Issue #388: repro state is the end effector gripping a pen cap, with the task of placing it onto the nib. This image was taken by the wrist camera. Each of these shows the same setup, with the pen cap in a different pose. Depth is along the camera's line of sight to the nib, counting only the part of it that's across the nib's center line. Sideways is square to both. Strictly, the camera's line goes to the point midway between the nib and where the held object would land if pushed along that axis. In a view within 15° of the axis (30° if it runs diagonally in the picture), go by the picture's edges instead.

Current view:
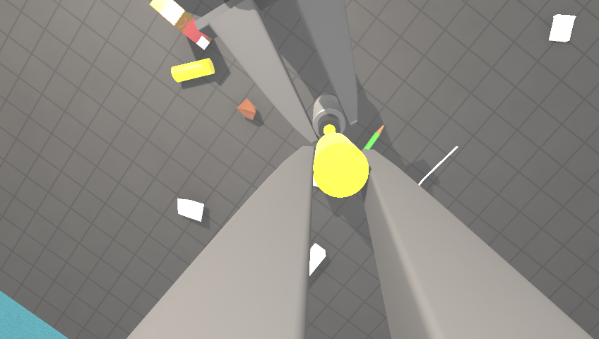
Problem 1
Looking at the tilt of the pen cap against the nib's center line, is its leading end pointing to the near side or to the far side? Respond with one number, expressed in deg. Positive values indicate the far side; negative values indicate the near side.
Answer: 19
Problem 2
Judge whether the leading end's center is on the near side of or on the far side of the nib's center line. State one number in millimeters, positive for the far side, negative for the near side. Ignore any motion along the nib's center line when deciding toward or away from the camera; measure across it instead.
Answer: 1.6

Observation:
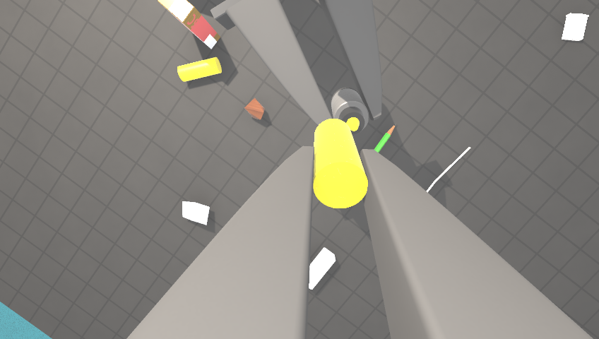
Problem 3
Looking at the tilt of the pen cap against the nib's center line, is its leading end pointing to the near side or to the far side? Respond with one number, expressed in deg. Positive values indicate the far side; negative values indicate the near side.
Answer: 1

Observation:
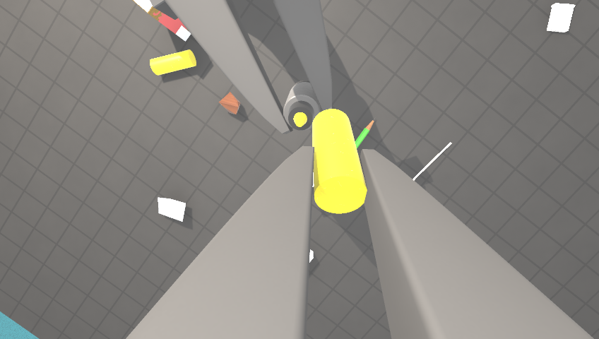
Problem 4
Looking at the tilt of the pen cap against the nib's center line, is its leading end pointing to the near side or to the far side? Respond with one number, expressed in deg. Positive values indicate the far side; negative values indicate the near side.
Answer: -9
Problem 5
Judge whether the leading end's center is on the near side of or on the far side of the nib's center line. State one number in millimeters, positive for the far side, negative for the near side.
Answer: -0.6

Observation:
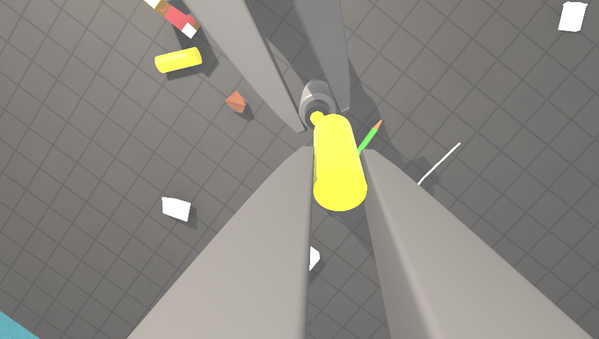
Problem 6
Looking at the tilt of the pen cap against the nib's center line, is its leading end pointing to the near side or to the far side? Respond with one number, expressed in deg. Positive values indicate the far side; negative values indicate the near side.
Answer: -2
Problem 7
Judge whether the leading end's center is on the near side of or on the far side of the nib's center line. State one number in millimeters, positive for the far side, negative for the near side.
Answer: 5.5

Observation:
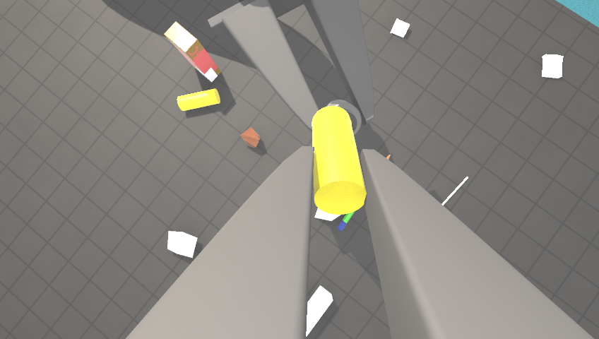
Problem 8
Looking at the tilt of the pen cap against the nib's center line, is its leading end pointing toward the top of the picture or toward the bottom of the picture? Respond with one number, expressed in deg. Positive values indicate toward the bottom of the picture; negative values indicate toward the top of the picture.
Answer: -25
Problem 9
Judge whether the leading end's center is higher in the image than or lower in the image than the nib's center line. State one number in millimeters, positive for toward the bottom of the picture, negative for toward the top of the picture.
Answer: -3.0

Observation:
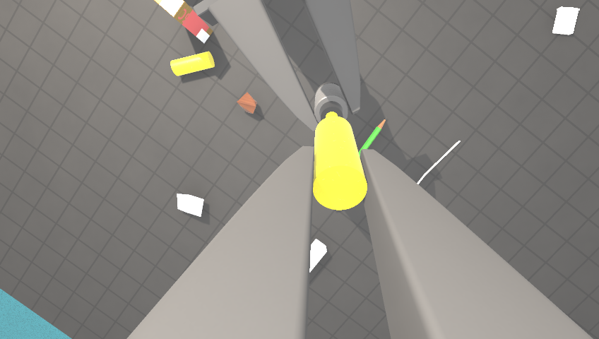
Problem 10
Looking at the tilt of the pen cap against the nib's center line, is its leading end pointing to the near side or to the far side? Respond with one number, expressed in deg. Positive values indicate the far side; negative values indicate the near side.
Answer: 0
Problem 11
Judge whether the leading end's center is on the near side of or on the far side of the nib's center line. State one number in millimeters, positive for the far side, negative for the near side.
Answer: 0.0

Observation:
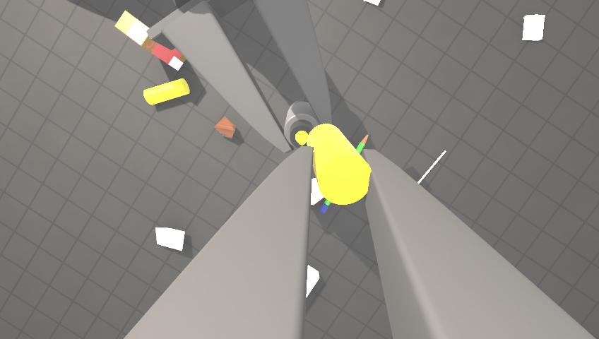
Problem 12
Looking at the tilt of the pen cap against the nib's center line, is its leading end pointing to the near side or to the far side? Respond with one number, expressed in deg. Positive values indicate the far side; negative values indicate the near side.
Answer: 4

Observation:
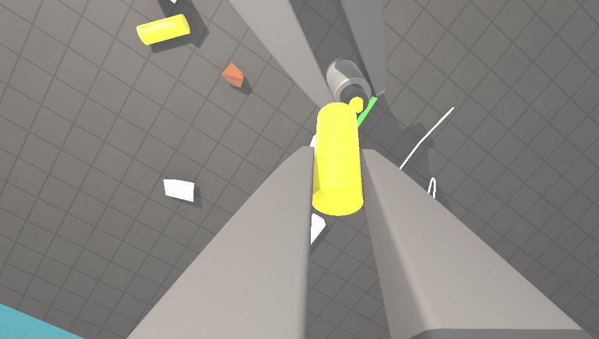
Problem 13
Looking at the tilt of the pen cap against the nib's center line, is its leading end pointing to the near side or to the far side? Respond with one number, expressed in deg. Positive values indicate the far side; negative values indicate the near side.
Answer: -5
